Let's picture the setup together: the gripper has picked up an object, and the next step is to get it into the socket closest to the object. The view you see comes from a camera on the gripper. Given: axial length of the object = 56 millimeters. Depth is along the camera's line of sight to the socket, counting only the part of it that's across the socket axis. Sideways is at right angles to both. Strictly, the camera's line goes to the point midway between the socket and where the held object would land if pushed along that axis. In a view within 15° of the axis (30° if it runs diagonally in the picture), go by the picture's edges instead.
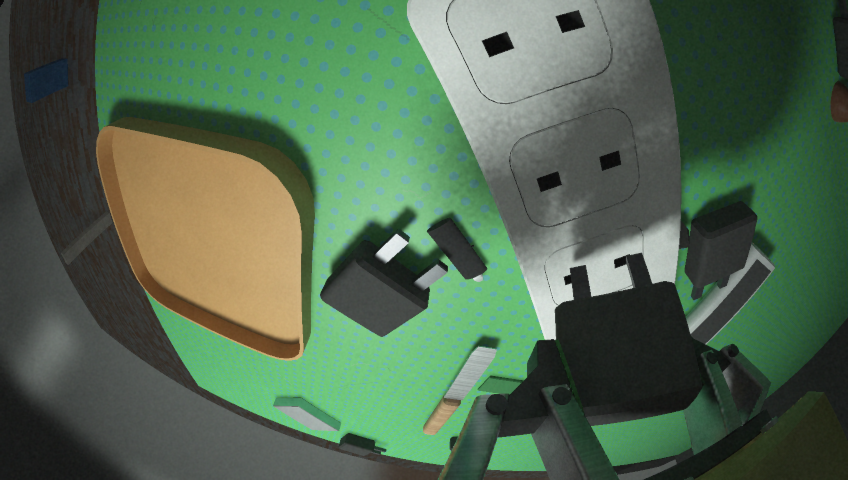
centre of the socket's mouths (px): (598, 269)
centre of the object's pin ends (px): (606, 263)
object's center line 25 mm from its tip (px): (618, 321)
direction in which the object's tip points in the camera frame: [0.20, -0.70, 0.69]
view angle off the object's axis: 50 deg
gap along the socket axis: 0.61 cm
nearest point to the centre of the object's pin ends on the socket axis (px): (603, 280)
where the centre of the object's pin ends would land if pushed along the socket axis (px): (600, 252)
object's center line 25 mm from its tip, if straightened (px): (631, 314)
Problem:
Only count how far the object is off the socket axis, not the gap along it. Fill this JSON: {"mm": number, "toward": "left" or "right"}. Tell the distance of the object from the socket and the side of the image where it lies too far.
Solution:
{"mm": 4.1, "toward": "right"}
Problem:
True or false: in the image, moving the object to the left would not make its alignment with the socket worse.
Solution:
True
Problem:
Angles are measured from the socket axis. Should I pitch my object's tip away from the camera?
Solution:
Yes.
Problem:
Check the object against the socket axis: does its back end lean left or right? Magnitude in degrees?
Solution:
11 deg left
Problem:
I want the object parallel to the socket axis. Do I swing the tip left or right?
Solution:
left
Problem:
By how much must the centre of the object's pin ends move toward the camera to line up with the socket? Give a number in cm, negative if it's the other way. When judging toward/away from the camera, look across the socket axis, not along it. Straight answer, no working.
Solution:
-0.77
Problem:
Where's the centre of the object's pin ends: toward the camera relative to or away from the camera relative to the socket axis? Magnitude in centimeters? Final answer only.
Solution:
0.77 cm toward
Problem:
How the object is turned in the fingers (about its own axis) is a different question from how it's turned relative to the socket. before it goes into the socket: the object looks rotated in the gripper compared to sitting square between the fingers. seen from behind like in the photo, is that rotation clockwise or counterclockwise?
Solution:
counterclockwise
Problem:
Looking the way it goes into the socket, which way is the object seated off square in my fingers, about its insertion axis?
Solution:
Counterclockwise
